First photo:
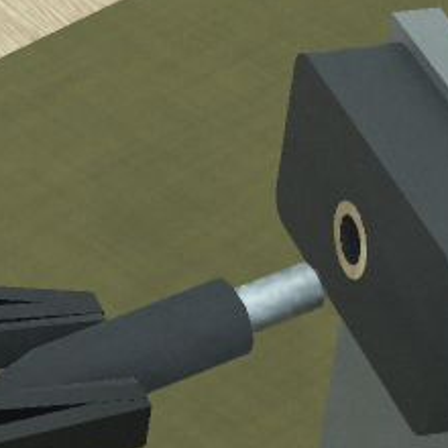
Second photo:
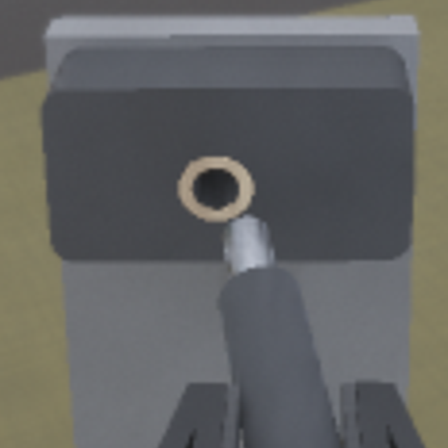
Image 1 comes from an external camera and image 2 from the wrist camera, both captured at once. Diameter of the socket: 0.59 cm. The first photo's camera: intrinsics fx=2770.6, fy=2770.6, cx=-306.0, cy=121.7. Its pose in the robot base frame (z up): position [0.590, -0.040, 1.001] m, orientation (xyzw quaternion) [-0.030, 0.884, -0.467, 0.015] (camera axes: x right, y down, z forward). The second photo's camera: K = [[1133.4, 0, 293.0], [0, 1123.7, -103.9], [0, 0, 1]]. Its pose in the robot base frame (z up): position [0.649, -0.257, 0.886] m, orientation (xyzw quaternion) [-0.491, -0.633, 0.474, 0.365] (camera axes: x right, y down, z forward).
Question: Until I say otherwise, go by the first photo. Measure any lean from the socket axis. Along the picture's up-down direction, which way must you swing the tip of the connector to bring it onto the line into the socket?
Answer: Downward

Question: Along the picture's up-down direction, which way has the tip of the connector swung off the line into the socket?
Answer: Upward

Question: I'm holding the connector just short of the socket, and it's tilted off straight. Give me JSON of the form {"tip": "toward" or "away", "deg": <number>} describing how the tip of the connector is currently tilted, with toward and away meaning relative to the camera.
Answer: {"tip": "away", "deg": 2.9}

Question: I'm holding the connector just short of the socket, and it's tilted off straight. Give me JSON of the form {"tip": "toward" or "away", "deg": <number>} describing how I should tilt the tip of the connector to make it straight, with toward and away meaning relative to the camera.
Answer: {"tip": "toward", "deg": 2.9}

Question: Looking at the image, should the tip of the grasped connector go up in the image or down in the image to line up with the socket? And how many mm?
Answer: 4 mm up

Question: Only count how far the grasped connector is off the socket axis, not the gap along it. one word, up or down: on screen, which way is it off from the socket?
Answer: down

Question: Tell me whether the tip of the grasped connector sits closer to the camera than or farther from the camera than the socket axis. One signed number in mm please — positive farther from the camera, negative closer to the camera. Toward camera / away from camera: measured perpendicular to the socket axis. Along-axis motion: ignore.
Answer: -1
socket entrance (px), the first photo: (350, 240)
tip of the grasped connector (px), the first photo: (317, 282)
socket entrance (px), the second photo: (216, 188)
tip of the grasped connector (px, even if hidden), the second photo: (244, 230)
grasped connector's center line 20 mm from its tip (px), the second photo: (273, 360)
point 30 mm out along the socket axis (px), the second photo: (197, 351)
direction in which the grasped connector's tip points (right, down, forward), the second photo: [-0.19, -0.42, 0.89]
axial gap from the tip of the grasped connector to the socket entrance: 5 mm
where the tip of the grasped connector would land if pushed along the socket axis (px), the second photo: (245, 207)
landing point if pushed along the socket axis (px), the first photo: (359, 277)
